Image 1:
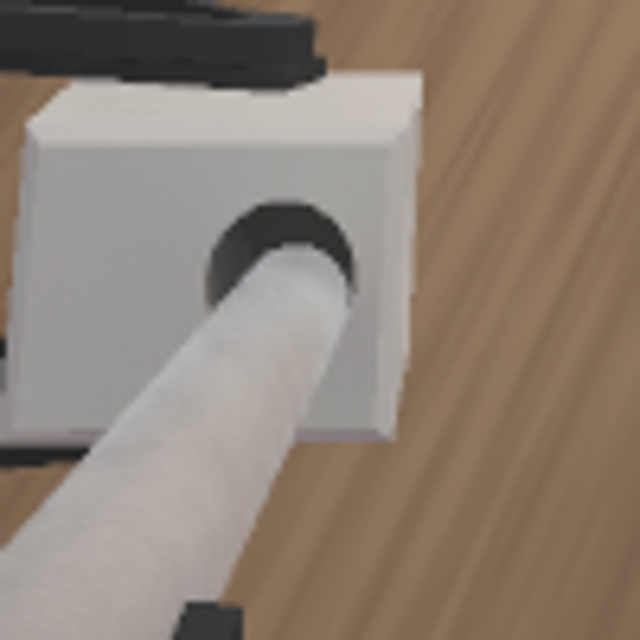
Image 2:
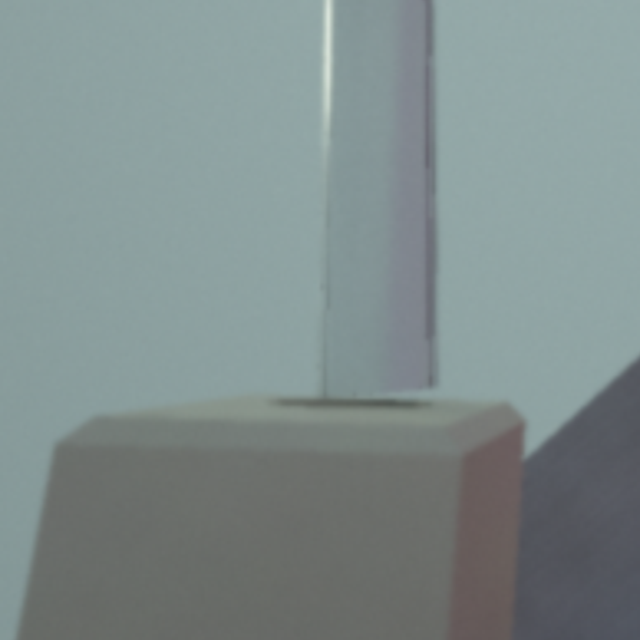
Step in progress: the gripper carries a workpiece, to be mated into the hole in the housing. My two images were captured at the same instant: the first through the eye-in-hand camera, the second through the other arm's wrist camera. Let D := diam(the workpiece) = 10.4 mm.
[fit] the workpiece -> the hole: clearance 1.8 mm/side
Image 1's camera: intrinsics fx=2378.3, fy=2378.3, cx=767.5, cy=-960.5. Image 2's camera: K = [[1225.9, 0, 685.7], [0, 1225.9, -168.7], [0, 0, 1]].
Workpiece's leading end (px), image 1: (292, 306)
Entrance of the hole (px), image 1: (280, 281)
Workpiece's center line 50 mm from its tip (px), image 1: (238, 391)
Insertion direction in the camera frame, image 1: [-0.10, 0.26, 0.96]
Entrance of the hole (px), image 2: (350, 402)
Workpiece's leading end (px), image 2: (378, 393)
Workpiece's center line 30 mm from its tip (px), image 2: (379, 55)
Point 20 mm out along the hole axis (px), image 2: (378, 165)
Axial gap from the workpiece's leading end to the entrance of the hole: 1 mm
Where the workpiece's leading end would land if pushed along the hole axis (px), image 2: (377, 402)
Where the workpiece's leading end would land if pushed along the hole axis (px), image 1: (293, 304)
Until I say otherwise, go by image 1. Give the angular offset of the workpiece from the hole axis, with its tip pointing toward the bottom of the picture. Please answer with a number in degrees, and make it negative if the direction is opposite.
7
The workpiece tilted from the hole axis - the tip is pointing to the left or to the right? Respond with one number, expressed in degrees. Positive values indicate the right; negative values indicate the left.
0
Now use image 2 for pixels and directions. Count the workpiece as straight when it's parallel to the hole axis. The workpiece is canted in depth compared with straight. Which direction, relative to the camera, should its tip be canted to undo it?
Away from the camera
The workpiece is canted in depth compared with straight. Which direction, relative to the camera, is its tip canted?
Toward the camera
